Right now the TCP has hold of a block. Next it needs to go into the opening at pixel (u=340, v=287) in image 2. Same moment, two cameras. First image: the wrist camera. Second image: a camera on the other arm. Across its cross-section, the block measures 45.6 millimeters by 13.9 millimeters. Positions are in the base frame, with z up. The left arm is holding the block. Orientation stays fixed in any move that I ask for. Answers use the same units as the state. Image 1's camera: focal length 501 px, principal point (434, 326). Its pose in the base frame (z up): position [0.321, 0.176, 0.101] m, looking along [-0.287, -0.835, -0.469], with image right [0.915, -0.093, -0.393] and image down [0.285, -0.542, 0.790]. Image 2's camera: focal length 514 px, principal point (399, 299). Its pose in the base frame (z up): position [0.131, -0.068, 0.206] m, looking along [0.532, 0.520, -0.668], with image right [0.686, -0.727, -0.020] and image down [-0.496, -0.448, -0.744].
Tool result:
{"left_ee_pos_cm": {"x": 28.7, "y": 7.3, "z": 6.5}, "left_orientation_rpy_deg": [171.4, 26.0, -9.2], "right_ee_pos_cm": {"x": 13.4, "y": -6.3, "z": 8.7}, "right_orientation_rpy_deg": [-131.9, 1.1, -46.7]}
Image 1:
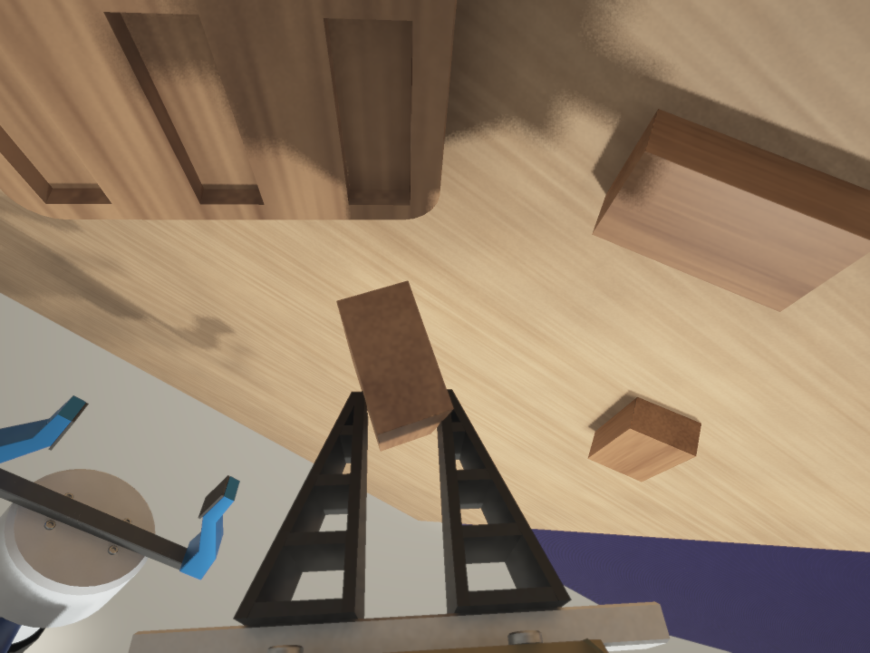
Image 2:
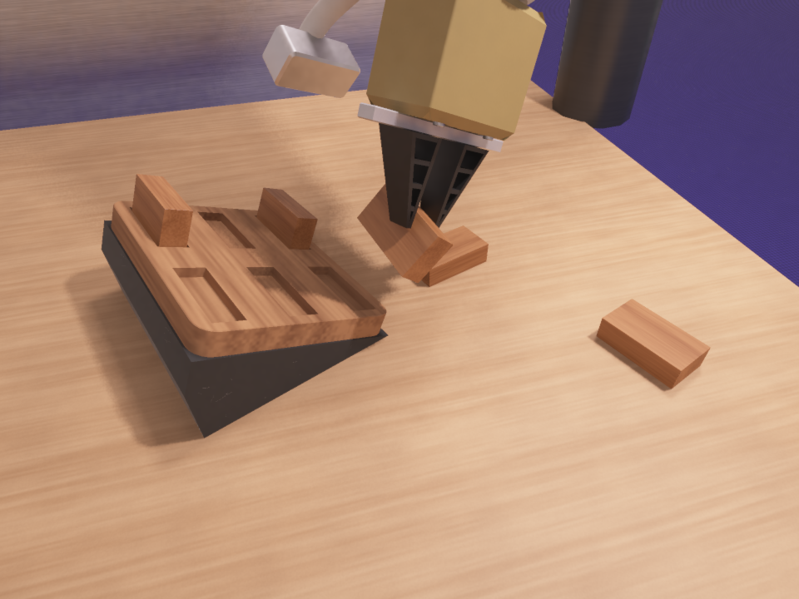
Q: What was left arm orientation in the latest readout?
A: [171.4, 26.0, -9.2]
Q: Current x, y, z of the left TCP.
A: {"x": 28.7, "y": 7.3, "z": 6.5}
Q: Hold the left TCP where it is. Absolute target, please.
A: {"x": 28.7, "y": 7.3, "z": 6.5}
